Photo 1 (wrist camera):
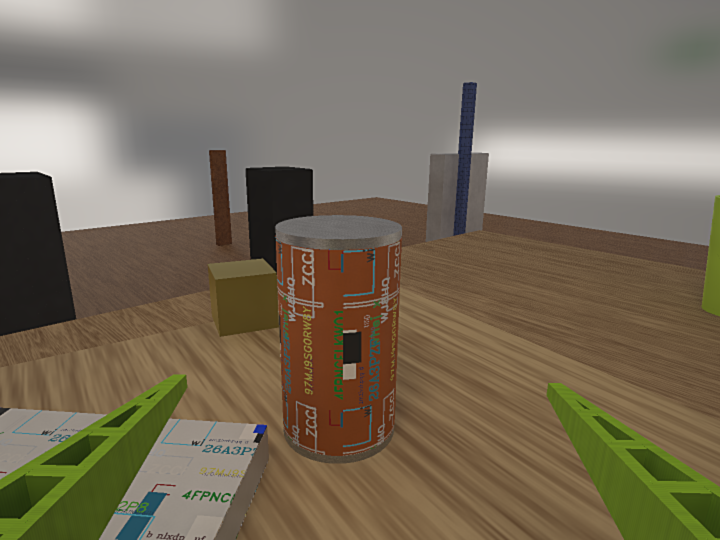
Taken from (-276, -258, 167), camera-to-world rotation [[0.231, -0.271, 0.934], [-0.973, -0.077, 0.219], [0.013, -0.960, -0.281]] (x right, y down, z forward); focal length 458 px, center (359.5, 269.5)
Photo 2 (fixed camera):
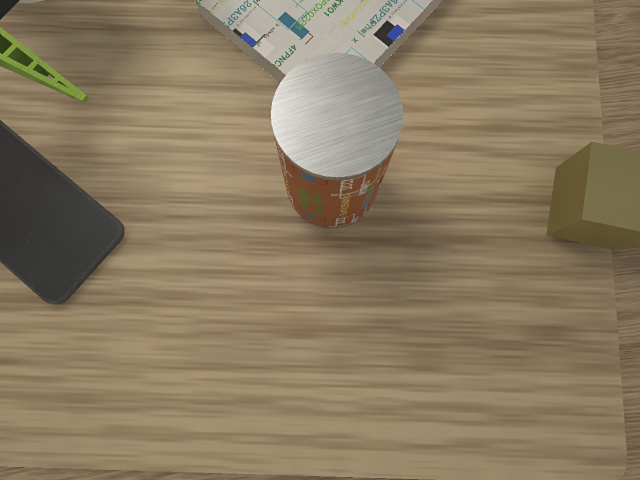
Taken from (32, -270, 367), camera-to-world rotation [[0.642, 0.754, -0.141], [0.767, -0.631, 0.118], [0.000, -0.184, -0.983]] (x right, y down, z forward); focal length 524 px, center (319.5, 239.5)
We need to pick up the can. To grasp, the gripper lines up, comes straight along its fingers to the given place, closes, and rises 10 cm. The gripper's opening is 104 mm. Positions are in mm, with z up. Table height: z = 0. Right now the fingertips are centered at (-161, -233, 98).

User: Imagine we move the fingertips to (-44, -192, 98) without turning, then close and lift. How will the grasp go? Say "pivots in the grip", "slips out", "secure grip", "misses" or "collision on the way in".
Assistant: secure grip
